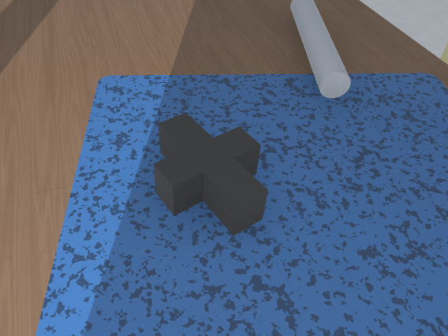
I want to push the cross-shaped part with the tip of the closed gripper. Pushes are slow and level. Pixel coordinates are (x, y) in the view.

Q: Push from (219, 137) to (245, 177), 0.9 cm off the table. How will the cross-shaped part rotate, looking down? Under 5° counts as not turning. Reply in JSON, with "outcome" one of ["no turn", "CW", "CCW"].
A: {"outcome": "CW"}
